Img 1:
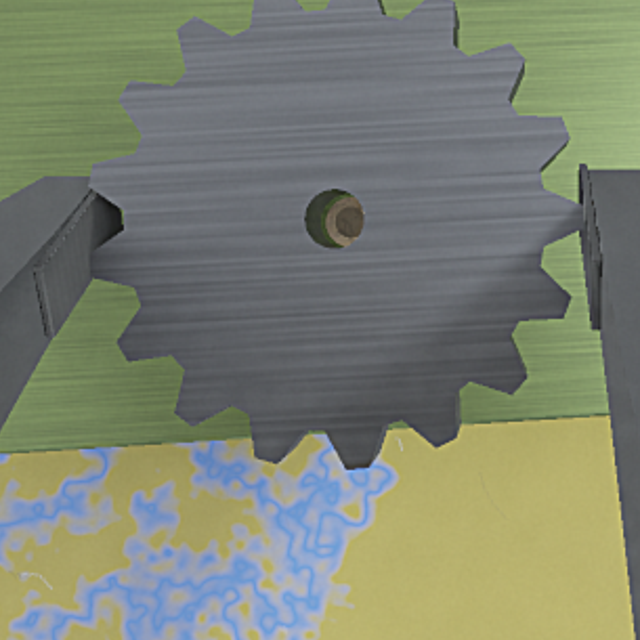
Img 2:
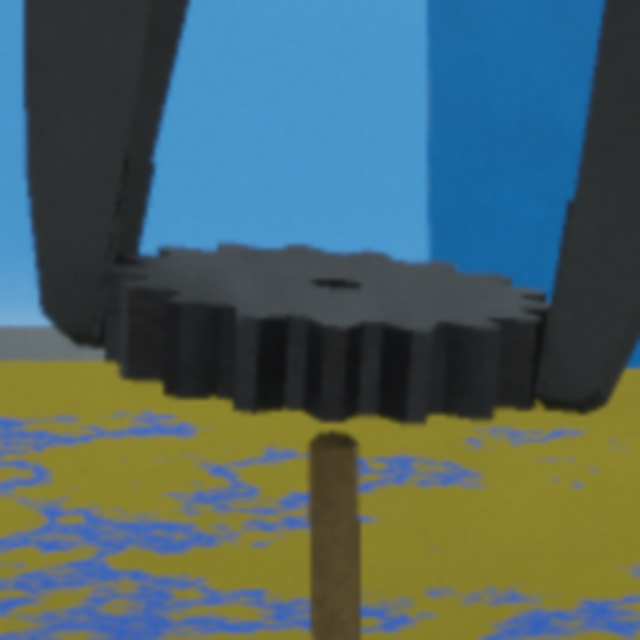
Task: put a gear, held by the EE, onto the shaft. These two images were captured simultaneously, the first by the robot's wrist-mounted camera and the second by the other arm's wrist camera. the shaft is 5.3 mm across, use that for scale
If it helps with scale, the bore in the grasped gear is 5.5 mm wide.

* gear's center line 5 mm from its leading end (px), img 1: [341, 220]
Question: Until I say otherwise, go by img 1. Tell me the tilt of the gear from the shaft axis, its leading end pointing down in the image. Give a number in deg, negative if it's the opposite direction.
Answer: 0.9
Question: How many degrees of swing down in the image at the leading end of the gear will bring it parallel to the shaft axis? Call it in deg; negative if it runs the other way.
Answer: -0.9
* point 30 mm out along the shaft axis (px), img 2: [328, 148]
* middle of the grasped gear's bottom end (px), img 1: [348, 221]
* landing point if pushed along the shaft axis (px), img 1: [351, 222]
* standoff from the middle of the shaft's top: 6.6 mm
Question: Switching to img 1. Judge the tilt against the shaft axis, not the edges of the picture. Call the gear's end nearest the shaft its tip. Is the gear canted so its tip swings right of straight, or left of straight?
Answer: Right
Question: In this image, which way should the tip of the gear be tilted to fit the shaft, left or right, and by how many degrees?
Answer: Left, 4.5 degrees
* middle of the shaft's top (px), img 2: [333, 434]
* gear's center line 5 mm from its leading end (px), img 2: [334, 326]
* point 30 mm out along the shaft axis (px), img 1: [331, 217]
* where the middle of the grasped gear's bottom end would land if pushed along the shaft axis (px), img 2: [332, 434]
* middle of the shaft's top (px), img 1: [350, 222]
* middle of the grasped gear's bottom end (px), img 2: [331, 373]
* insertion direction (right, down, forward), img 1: [-0.07, 0.03, 1.00]
